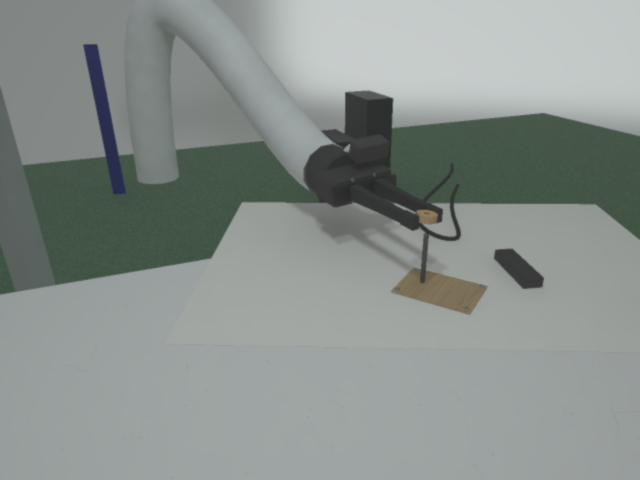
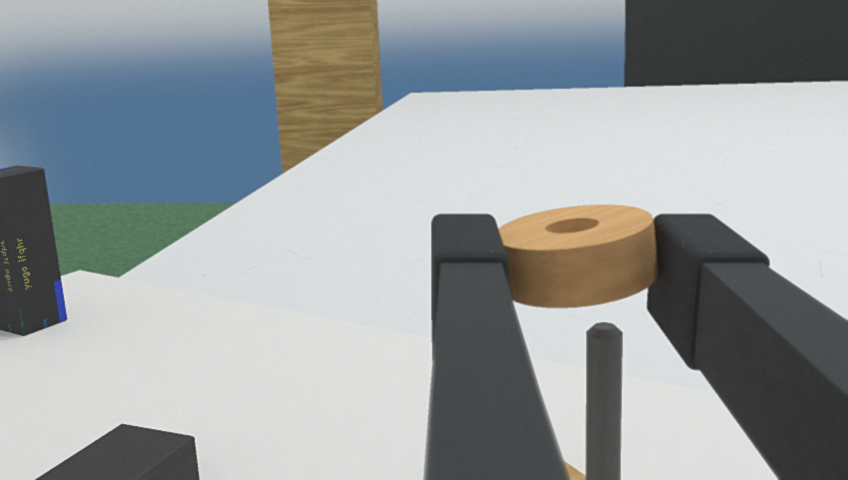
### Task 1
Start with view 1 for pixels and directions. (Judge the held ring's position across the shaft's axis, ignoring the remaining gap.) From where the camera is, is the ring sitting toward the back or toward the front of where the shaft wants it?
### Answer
back

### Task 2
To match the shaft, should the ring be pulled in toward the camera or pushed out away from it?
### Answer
Pulled in

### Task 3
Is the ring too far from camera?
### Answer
Yes

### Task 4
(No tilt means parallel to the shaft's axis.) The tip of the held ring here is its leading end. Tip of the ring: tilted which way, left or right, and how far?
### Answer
5° to the left

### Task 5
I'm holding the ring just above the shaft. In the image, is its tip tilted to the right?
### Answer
No

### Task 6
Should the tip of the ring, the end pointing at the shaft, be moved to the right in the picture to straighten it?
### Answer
Yes

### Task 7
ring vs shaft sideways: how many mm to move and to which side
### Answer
1.9 mm, right

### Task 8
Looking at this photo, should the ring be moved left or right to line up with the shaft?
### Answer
It should be moved right.

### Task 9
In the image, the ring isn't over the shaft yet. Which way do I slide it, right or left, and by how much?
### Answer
Right, 1.9 mm

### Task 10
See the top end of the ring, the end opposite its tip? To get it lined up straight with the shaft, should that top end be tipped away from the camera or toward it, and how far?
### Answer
Toward the camera, 4 degrees.

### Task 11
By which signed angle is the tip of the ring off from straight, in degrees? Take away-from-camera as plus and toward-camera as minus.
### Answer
-4°
